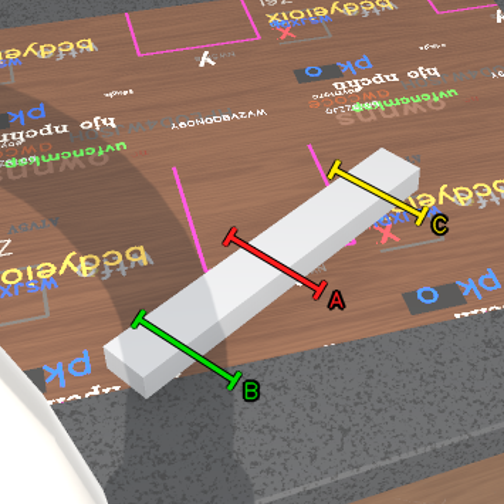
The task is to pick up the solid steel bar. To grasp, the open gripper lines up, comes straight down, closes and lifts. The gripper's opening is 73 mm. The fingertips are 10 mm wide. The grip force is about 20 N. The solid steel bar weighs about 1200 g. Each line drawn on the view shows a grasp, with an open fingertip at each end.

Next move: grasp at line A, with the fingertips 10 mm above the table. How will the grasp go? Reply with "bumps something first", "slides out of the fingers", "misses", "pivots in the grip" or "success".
success
